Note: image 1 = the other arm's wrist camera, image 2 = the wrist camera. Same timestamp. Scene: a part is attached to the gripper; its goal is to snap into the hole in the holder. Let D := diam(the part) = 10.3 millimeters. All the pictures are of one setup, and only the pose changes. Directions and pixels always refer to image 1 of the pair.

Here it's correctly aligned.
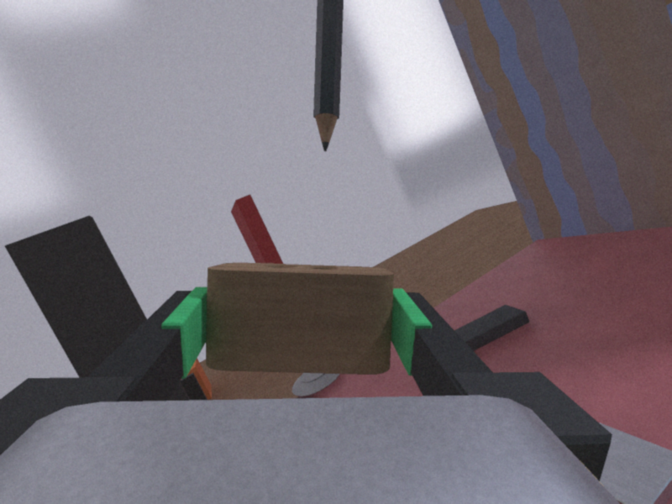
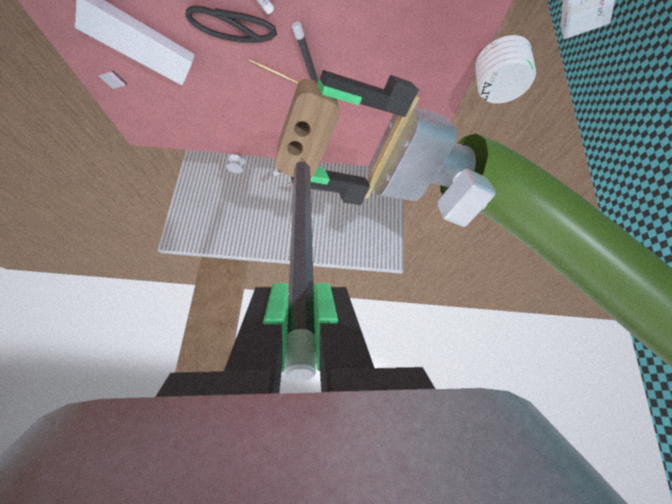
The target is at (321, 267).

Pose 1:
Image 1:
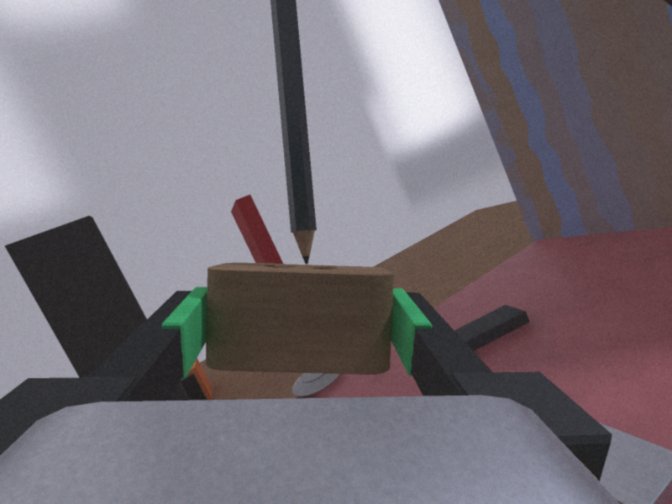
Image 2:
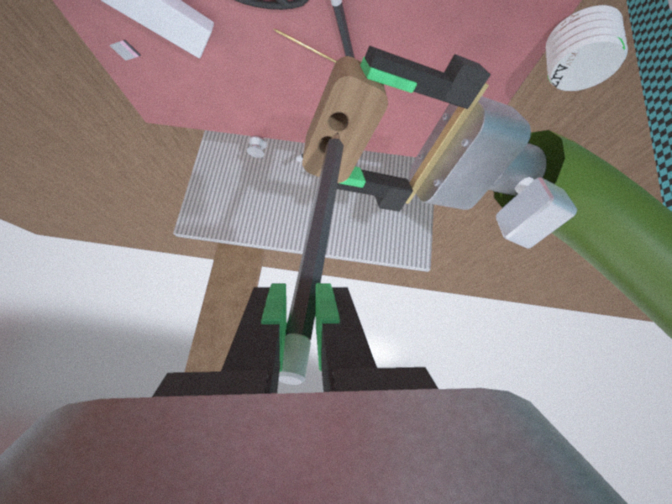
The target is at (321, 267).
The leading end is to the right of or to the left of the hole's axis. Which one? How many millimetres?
Left, 5.8 mm
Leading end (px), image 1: (306, 264)
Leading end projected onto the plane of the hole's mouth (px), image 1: (306, 267)
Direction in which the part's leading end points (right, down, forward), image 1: [0.09, 1.00, -0.02]
